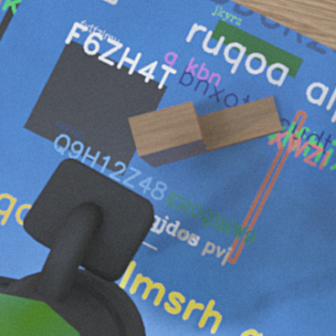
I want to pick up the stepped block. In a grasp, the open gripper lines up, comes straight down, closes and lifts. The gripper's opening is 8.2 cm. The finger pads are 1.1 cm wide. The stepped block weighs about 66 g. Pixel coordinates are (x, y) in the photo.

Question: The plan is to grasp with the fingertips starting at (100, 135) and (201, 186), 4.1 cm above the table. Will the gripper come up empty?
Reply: Yes
